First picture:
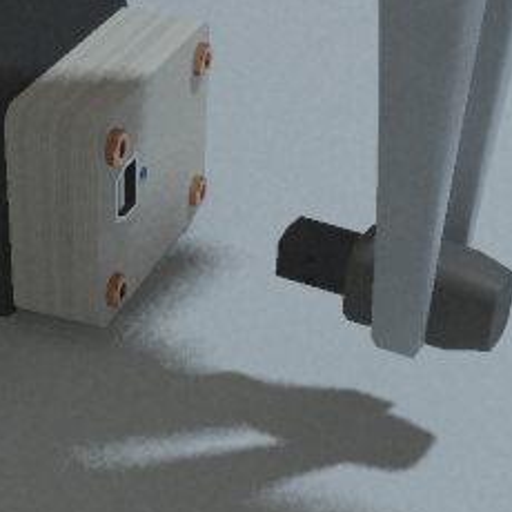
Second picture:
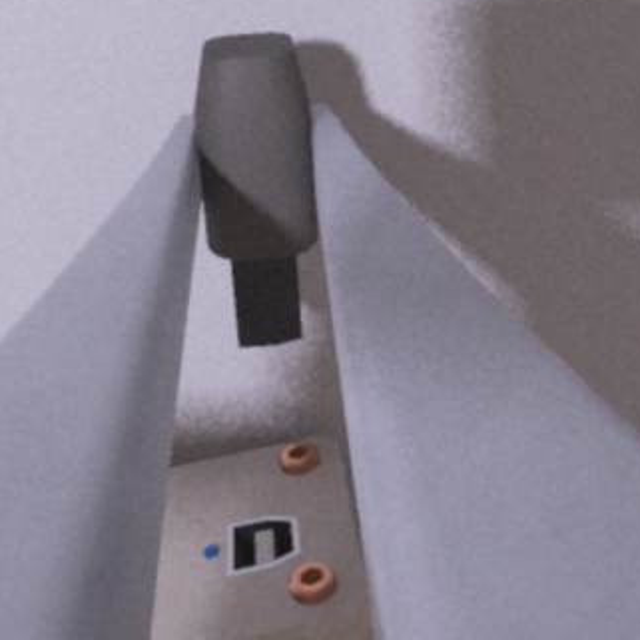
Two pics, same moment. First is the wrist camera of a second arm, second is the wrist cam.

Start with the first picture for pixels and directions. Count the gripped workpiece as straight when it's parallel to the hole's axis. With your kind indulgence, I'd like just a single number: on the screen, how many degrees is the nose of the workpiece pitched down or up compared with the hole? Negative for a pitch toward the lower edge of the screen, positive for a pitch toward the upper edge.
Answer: +4°
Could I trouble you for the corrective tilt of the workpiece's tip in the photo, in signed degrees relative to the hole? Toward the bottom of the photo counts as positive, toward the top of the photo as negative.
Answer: +4°
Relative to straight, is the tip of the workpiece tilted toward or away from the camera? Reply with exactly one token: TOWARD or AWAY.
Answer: AWAY
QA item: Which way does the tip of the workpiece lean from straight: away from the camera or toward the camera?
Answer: The tip leans 8° away from the camera.
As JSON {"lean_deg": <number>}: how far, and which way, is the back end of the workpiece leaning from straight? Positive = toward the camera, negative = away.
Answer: {"lean_deg": 8}
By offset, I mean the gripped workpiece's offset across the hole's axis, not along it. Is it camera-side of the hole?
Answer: Yes.
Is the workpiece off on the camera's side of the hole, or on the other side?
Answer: the camera's side
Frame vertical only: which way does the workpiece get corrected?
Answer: Toward the top
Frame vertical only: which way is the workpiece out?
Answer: Toward the bottom
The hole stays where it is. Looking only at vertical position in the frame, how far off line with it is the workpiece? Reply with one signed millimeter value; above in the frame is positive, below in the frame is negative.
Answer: -4 mm
